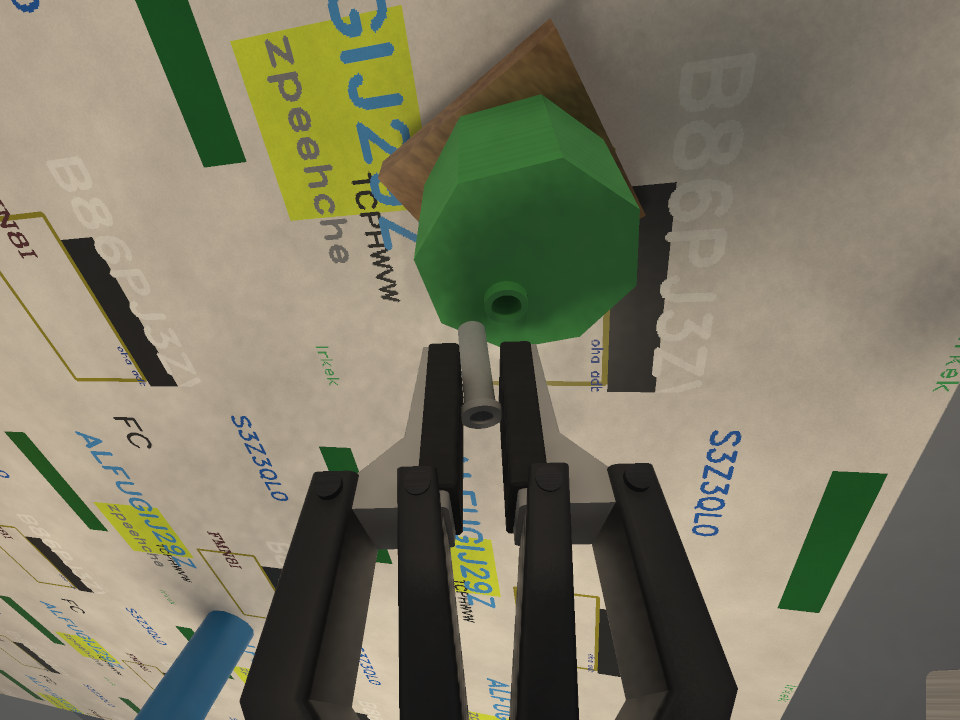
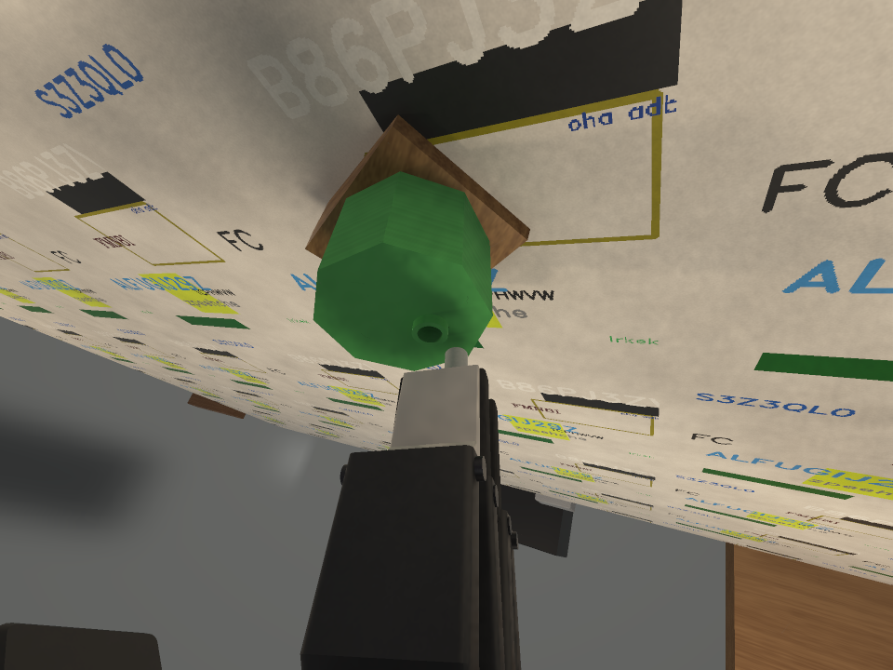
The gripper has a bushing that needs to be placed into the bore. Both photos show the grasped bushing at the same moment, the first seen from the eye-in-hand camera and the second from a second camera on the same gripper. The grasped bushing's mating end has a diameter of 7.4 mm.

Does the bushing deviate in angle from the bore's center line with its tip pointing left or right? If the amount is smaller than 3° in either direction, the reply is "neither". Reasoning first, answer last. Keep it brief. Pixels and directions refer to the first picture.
Tip at (471, 330)
20 mm back along its center line: (478, 390)
If it were straight, that would be at (471, 389)
The difference has a component of 6.4 px right
At about 4.15 px/mm, that's 6.4 / 4.15 = 1.5 mm
Its back end leans asin(1.5 / 20) = 4° that way, so its tip points left
Answer: Left
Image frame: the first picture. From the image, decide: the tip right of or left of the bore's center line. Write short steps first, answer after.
Tip at (471, 330), bore at (506, 307)
Gap along the axis ≈ 1.9 mm
Pushed straight in, it lands at (471, 325)
Its miss has a component of 35.8 px left
Scale that way ≈ 3.72 px/mm
Offset = 35.8 / 3.72 = 9.6 mm
Answer: Left
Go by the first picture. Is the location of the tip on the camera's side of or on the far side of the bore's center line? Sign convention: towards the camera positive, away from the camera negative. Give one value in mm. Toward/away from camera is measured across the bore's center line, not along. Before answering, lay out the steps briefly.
The first picture: tip at (471, 330), bore at (506, 307)
The second picture: tip at (456, 354), bore at (429, 334)
Let g be the gap along the axis, d the offset away from the first picture's camera, and s the offset to the right in the first picture
s ≈ -9.6 mm
In the first picture it looks 5.4 mm out along the axis: 0.67 g + 0.74 d + 0.05 s = 5.4
In the second picture it looks 5.8 mm out along the axis: 0.76 g - 0.24 d - 0.6 s = 5.8
Solving: g = 2.0 mm, d = 6.1 mm
Answer: -6.1
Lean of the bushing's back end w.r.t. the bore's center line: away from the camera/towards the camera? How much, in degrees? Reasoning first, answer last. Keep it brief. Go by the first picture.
Tip at (471, 330)
20 mm back along its center line: (478, 390)
If it were straight, that would be at (471, 389)
The difference has a component of 1.9 px away from the camera
At about 2.52 px/mm, that's 1.9 / 2.52 = 0.8 mm
Its back end leans asin(0.8 / 20) = 2° that way, so its tip points towards the camera
Answer: Away, 2°
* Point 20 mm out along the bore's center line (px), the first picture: (511, 364)
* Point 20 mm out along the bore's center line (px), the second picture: (424, 387)
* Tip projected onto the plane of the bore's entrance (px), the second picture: (456, 350)
